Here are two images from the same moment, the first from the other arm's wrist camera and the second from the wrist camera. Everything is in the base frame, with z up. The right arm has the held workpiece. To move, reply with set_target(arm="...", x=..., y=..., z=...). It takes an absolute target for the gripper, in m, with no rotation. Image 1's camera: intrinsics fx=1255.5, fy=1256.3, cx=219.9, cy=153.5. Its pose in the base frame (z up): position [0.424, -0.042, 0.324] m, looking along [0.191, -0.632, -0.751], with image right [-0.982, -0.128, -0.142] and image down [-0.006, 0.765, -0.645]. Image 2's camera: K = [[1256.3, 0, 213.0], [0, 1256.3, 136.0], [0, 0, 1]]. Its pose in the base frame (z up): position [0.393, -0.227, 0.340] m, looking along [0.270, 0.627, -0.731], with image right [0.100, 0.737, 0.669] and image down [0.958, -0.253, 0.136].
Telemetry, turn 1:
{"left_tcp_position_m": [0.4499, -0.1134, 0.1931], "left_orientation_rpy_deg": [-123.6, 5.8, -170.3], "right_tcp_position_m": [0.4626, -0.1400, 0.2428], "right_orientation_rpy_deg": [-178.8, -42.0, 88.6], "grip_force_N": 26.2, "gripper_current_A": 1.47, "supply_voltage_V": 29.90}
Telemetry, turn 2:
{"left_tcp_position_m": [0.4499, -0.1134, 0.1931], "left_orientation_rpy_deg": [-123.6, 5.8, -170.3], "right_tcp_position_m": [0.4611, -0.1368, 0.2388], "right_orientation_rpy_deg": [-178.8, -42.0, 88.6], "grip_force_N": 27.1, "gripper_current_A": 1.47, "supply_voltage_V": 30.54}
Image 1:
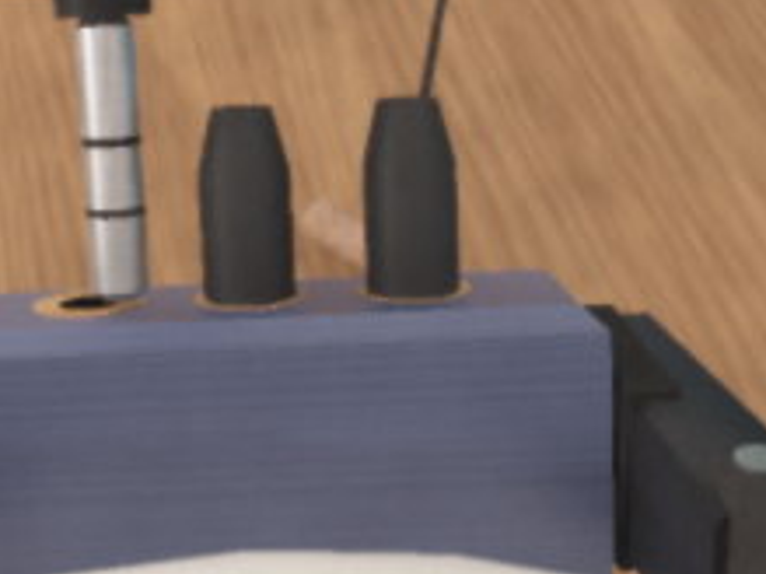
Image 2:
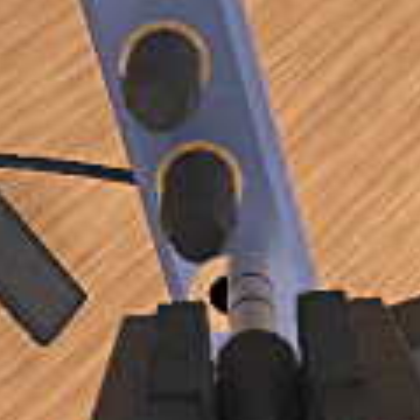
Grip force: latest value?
27.1 N

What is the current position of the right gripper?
[0.4611, -0.1368, 0.2388]

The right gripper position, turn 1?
[0.4626, -0.1400, 0.2428]
